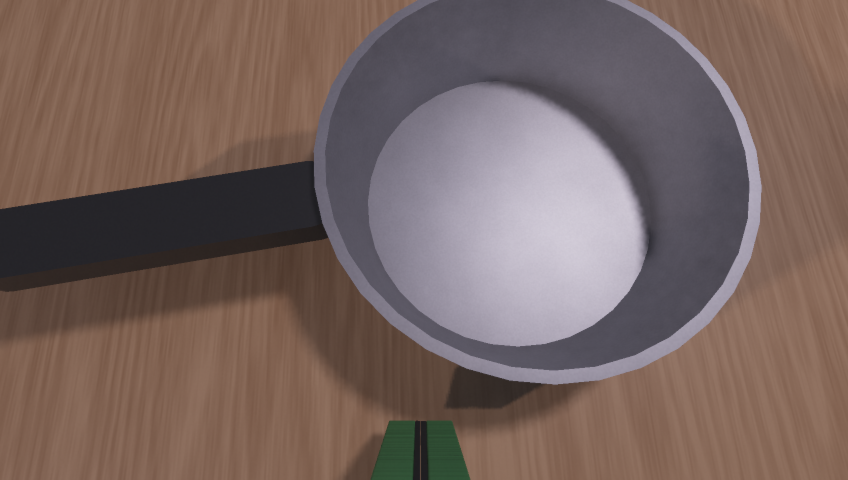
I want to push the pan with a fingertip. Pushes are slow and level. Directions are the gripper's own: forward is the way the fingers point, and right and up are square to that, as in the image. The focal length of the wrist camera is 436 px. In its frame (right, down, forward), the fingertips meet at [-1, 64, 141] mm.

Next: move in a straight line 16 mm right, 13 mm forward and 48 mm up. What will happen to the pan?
It slides along with almost no turn.

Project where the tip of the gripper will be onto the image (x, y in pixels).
[466, 285]

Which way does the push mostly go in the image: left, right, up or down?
up

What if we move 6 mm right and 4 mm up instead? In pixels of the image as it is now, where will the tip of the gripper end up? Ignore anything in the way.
[438, 426]

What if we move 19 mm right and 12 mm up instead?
[479, 401]
